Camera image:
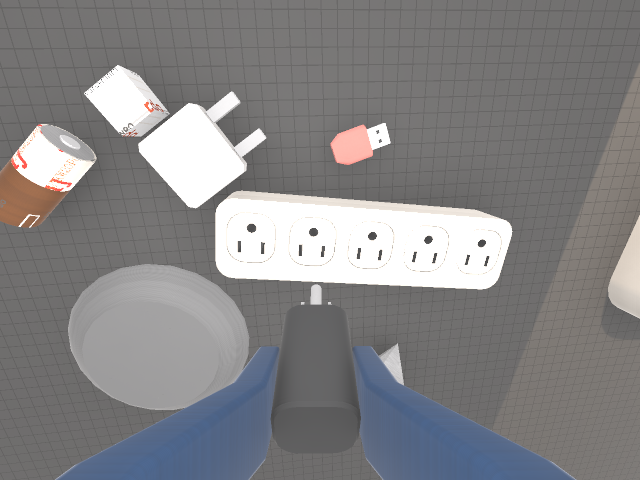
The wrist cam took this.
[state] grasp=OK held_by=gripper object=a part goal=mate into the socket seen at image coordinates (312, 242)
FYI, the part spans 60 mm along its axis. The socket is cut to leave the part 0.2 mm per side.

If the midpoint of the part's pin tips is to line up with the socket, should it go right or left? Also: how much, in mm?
3.8 mm right
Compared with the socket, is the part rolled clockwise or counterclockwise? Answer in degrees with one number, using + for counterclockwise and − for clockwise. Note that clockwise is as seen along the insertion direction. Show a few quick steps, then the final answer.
Across its tip, its midline runs from (301, 298) to (331, 298)
Matched to the socket, that would run from (301, 296) to (331, 299)
So it's rolled about 6° counterclockwise
Final answer: 6
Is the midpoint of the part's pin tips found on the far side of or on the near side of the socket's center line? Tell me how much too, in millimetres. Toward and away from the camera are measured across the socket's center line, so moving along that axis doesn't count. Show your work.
Tip at (316, 298), socket at (312, 242)
Gap along the axis ≈ 32.4 mm
Pushed straight in, it lands at (311, 270)
Its miss has a component of 27.0 px to the far side
Scale that way ≈ 1.64 px/mm
Offset = 27.0 / 1.64 = 16.5 mm
Final answer: 16.5 mm to the far side
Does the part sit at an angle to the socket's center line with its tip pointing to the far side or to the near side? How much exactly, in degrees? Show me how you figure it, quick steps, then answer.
If it were straight, the part would be seen about 30° from end-on
It's seen about 40° from end-on
Its tail end leans 40 - 30 = 10° to the far side, so its tip points to the near side
Final answer: 10 degrees to the near side
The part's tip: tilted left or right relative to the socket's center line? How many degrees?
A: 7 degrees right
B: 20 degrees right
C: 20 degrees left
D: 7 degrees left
A
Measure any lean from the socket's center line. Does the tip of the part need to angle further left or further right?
Further left
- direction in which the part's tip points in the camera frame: [-0.01, -0.48, 0.88]
